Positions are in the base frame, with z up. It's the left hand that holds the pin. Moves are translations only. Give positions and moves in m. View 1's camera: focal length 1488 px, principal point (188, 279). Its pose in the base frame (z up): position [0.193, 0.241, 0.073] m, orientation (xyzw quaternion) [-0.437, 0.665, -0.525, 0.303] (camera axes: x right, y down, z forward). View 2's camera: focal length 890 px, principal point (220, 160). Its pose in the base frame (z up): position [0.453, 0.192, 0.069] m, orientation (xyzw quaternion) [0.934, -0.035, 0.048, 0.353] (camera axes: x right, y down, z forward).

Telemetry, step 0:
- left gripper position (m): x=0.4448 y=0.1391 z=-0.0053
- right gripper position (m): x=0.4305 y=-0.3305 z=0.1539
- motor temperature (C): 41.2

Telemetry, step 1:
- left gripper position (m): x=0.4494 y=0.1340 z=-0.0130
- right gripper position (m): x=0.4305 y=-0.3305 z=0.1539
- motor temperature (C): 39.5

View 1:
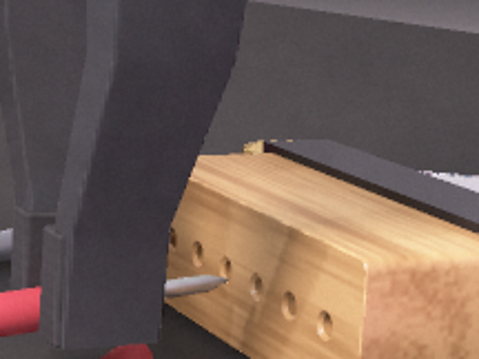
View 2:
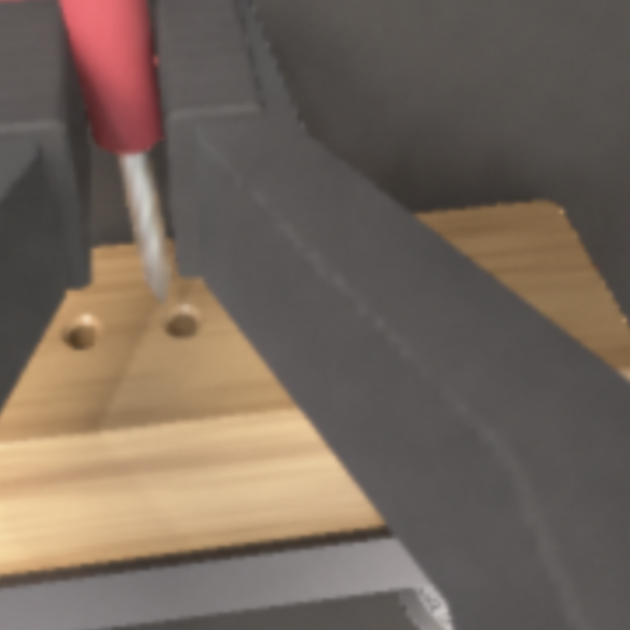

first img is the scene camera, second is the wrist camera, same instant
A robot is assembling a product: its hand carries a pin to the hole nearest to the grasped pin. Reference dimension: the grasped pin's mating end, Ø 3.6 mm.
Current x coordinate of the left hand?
0.4494 m
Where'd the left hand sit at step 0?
x=0.4448 y=0.1391 z=-0.0053
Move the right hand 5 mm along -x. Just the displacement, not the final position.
x=-0.0050 y=0.0000 z=0.0000
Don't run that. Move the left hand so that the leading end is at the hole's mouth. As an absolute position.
x=0.4517 y=0.1263 z=-0.0158
